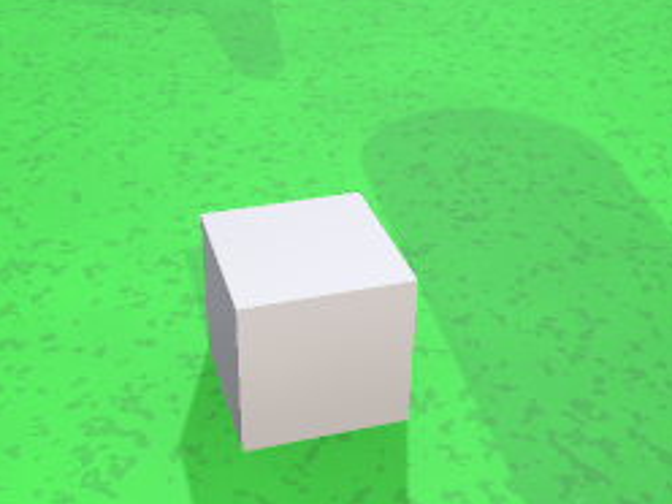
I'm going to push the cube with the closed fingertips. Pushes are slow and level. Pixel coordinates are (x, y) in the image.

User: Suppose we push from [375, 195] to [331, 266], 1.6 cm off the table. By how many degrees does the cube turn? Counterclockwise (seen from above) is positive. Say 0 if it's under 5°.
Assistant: -7
